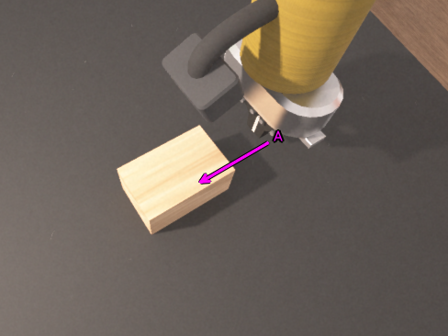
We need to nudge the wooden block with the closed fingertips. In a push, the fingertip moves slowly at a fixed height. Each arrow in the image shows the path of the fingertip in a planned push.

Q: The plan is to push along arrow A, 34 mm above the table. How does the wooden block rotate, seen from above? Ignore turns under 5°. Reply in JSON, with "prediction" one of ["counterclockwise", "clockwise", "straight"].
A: {"prediction": "clockwise"}
